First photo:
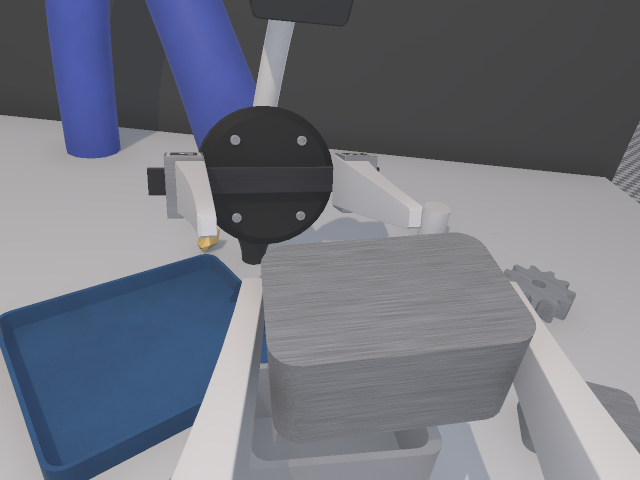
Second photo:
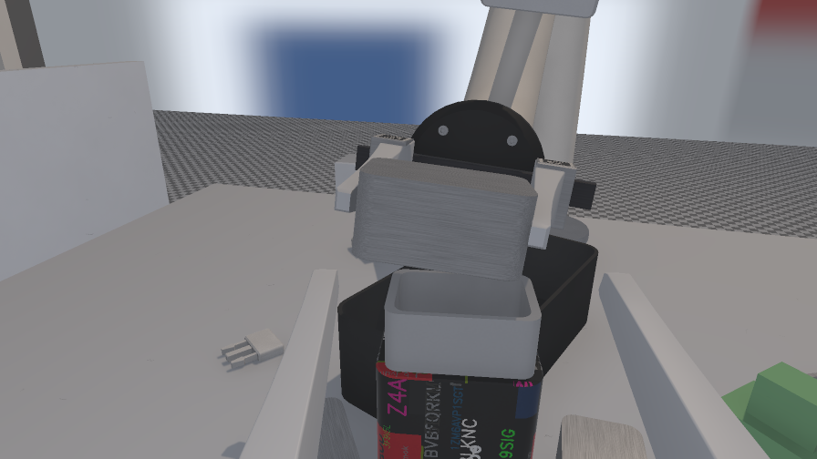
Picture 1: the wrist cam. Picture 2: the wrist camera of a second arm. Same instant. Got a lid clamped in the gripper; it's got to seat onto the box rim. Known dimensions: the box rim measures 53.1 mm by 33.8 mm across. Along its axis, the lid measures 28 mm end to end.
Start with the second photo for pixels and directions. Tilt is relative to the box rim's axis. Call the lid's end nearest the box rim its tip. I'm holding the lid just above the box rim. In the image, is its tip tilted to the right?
No
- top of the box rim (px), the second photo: (461, 292)
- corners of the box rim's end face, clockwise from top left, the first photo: (236, 364), (406, 356), (448, 452), (238, 471)

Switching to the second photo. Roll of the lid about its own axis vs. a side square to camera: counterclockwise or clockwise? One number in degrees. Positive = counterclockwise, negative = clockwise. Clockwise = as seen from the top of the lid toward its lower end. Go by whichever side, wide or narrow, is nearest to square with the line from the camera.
+1

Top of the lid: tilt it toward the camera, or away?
Toward

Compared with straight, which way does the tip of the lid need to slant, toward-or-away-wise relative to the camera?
Away from the camera
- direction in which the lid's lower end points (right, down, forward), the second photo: [-0.13, 0.95, 0.28]
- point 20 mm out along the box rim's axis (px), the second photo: (464, 242)
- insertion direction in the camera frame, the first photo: [-0.11, 0.85, 0.51]
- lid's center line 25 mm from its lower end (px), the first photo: (387, 297)

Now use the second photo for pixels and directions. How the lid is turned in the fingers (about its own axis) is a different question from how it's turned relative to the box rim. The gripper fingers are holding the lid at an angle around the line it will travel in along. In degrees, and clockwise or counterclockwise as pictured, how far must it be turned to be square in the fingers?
8 degrees, clockwise

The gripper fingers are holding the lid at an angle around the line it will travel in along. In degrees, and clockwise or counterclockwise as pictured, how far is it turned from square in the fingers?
8 degrees, counterclockwise
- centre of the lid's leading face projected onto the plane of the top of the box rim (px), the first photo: (368, 405)
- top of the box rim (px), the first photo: (335, 405)

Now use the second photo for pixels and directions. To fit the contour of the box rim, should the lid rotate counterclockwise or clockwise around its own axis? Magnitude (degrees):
counterclockwise, 1°

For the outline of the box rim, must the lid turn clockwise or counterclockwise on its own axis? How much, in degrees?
counterclockwise, 1°
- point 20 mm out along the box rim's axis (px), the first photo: (344, 352)
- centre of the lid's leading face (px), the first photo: (377, 366)
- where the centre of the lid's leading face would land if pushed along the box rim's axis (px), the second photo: (435, 290)
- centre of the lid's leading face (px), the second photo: (436, 252)
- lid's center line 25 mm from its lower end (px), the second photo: (447, 183)
